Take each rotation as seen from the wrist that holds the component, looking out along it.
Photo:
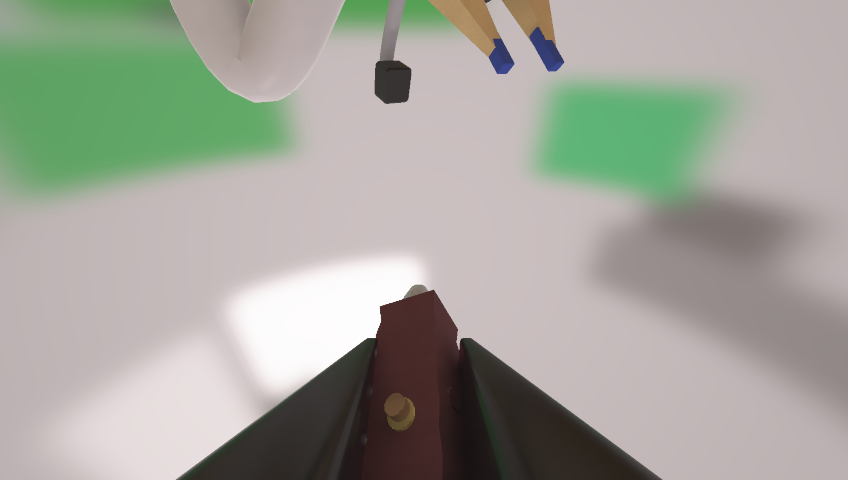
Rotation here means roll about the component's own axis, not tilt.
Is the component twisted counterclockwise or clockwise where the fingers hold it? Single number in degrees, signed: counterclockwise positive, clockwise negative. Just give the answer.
+24
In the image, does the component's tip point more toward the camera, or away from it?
away
